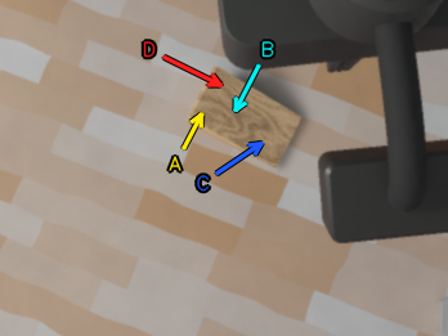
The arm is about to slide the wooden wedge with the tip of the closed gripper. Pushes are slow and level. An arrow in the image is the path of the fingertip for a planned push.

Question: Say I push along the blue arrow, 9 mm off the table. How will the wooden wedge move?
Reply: It slides, and turns counterclockwise by about 25° (seen from above).
